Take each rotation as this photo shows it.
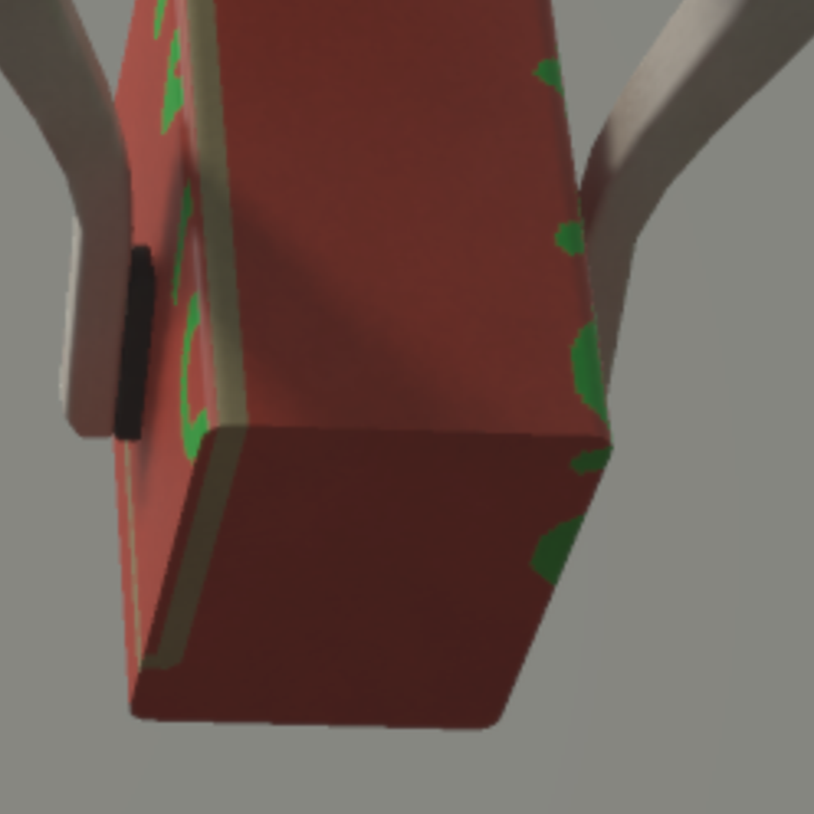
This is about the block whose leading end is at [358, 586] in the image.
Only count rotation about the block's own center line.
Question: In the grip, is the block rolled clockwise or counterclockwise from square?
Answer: Clockwise
